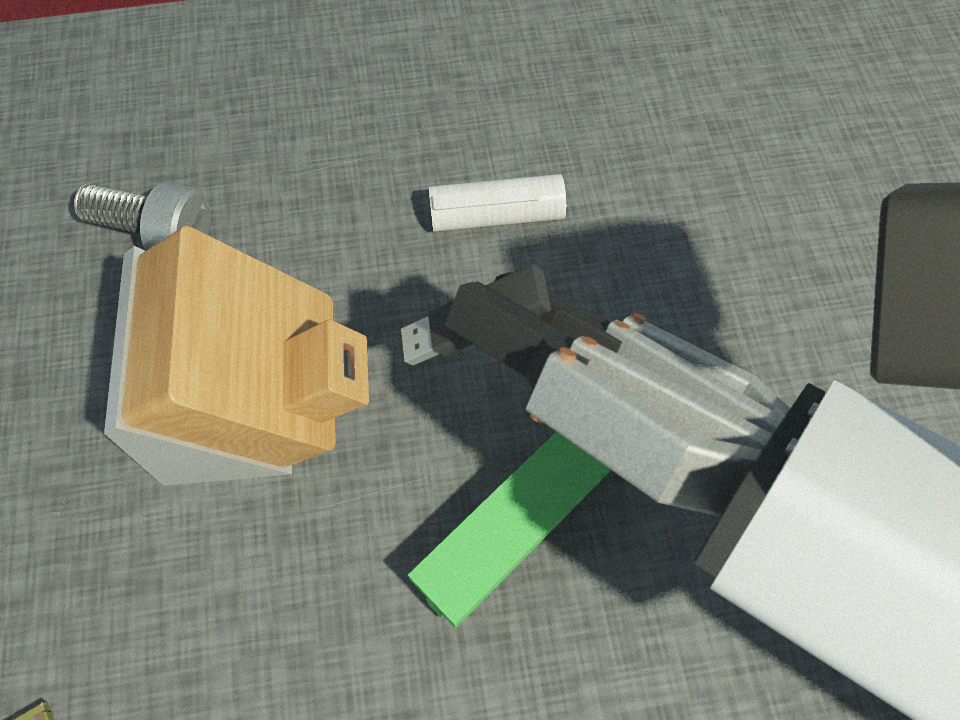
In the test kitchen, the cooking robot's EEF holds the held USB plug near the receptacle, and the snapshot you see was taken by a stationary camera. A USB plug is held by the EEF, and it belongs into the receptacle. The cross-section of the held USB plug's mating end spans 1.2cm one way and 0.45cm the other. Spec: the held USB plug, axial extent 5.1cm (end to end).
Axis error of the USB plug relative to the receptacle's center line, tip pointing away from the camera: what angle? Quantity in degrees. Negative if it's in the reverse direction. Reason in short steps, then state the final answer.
If it were straight, the USB plug would be seen about 55° from end-on
It's seen about 58° from end-on
Its rear end leans 58 - 55 = 3° away from the camera, so its tip points toward the camera
Answer: -3

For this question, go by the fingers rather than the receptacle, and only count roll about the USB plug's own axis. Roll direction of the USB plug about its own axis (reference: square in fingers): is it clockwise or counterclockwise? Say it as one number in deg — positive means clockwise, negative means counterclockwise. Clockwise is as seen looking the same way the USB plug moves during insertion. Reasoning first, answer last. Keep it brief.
Across its tip, its midline runs from x=404, y=330 to x=408, y=363
Square in the fingers, that would run from x=399, y=329 to x=413, y=364
So it's rolled about 29° clockwise
Answer: +29

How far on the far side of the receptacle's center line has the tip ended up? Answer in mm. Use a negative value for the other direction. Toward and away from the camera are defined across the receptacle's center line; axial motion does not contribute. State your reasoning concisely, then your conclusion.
Tip at x=406, y=347, receptacle at x=349, y=361
Gap along the axis ≈ 25.5 mm
Pushed straight in, it lands at x=349, y=372
Its miss has a component of 4.2 px toward the camera
Scale that way ≈ 1.87 px/mm
Offset = 4.2 / 1.87 = 2.2 mm
Answer: -2.2

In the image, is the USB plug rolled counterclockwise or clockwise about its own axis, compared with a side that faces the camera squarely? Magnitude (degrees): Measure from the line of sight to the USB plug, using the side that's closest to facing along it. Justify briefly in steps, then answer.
Across its tip, its midline runs from x=404, y=330 to x=408, y=363
Square to the camera, that would run from x=398, y=330 to x=414, y=364
So it's rolled about 31° clockwise
Answer: 31° clockwise

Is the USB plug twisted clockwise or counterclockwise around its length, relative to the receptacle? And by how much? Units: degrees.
2° counterclockwise
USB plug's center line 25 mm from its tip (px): x=470, y=319
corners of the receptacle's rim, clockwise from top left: x=343, y=342, x=354, y=347, x=355, y=380, x=343, y=376
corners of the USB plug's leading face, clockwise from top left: x=400, y=328, x=409, y=332, x=412, y=365, x=404, y=362
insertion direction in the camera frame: [-0.80, 0.33, 0.50]
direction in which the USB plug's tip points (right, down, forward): [-0.82, 0.34, 0.46]
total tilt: 3°
